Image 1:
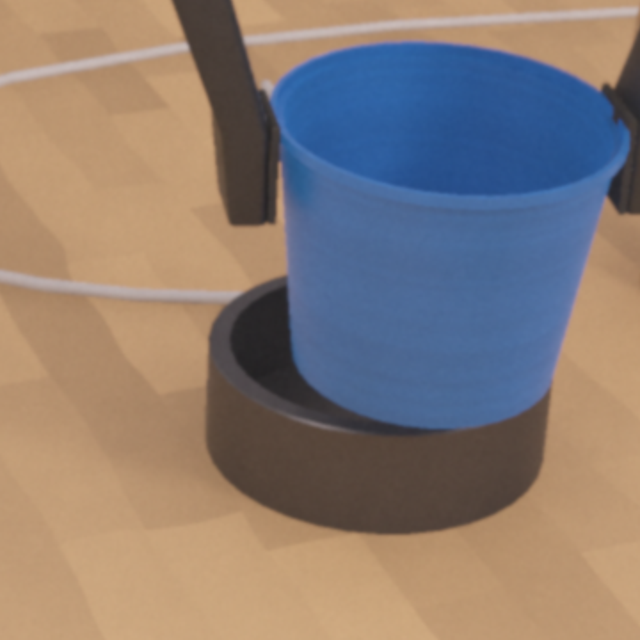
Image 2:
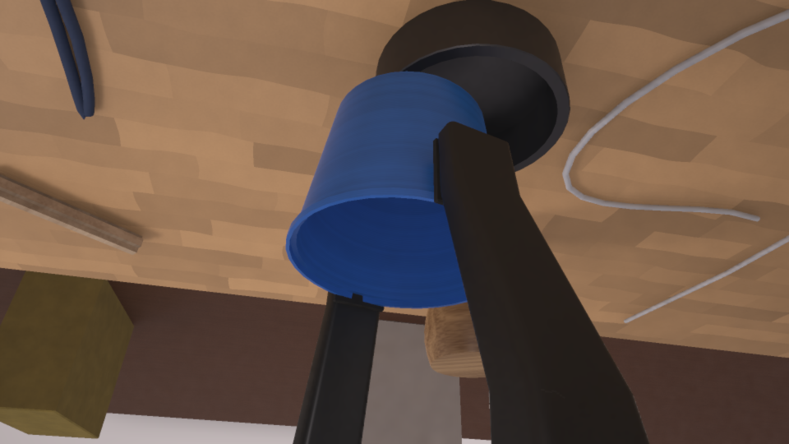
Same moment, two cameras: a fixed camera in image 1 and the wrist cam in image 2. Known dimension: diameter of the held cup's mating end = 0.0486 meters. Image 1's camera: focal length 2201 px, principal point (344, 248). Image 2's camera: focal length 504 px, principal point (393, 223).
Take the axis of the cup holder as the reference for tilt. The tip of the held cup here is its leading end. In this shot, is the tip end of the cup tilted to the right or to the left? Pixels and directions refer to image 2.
It's tilted to the right.
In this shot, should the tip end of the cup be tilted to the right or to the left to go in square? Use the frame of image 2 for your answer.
It should be tilted to the left.
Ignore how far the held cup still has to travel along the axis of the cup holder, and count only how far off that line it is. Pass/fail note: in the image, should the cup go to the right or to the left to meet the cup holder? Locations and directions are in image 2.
To the right
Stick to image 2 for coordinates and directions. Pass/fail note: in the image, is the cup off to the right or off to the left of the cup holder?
Off to the left
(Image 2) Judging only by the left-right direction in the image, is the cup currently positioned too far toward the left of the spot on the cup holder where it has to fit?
Yes
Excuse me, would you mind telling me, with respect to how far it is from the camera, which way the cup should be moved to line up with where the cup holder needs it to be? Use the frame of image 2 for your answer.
Farther from the camera
